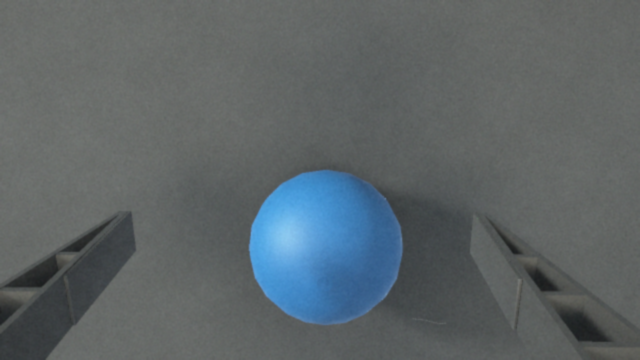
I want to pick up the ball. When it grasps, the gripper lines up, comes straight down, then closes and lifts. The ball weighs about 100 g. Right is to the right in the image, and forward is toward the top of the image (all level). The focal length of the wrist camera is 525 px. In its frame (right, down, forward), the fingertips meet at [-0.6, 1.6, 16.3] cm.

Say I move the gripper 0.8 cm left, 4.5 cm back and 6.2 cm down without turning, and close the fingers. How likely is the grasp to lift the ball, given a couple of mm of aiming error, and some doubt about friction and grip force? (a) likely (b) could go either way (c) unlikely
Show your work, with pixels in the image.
Open fingertips: [176, 266] and [409, 267]
Their height above the table: 4.1 cm
Way in: clear.
The fingers overlap it by 2.8 cm from their tips.
Width at the pads: 6.6 cm
Once gripped, the pads press on it about 15° from head-on.
Weight: about 100 g
Center of mass: [326, 245], 0.7 cm horizontally from the middle of where it's gripped
The pads can hold that.
Answer: a
